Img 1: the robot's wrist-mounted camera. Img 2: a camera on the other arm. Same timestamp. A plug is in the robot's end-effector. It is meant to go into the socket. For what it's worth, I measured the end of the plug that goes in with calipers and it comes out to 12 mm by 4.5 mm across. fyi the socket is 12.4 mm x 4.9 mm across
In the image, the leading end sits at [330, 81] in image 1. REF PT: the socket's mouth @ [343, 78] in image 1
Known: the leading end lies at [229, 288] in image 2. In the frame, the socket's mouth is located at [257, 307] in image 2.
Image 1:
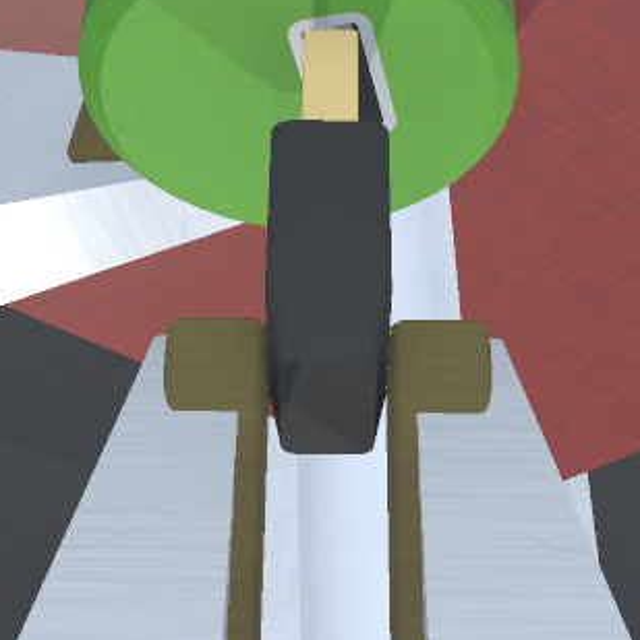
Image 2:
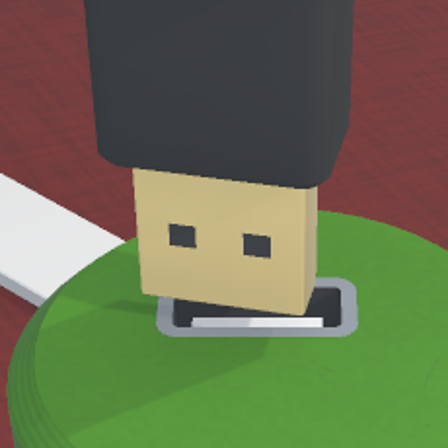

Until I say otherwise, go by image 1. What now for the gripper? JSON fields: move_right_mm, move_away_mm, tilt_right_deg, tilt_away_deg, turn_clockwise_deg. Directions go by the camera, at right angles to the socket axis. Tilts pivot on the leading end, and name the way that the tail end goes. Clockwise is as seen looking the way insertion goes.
{"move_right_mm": 1.1, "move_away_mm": 1.8, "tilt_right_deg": 0, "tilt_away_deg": 0, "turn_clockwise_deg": -13}
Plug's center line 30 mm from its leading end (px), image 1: [327, 361]
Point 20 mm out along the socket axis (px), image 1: [343, 253]
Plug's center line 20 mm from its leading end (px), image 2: [222, 33]
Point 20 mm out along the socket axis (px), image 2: [254, 58]
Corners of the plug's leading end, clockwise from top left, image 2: [158, 260], [316, 281], [303, 318], [140, 296]
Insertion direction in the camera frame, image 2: [0.00, 0.71, 0.70]
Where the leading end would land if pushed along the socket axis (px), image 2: [229, 313]
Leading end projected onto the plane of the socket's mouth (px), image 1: [330, 63]
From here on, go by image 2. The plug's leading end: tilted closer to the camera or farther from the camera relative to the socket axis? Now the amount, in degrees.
0°
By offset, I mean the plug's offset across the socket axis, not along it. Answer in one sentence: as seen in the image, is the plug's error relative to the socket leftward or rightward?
Its error is leftward.
